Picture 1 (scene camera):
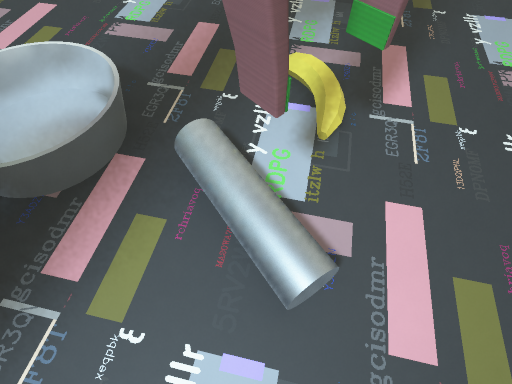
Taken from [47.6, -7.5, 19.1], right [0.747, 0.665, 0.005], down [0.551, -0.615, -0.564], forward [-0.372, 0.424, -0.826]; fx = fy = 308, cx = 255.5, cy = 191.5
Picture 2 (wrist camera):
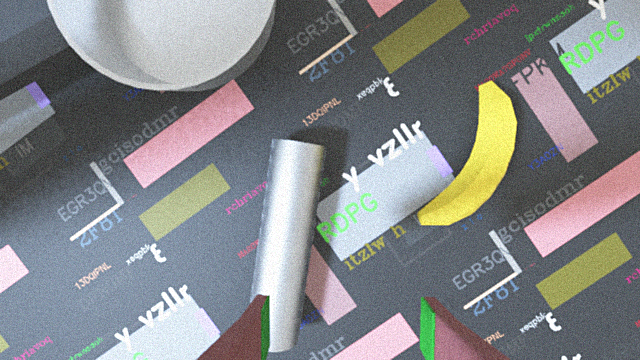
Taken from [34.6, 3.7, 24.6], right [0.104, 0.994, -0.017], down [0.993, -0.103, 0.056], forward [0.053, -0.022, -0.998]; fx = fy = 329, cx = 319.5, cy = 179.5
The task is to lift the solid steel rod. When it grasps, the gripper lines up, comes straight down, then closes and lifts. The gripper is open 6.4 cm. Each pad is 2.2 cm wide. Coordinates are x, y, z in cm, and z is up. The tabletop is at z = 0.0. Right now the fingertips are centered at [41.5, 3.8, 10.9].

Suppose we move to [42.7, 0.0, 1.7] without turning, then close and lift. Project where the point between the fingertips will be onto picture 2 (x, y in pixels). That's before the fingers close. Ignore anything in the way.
[285, 281]

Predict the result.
It swings in the fingers, since they grip too far from its center of mass.
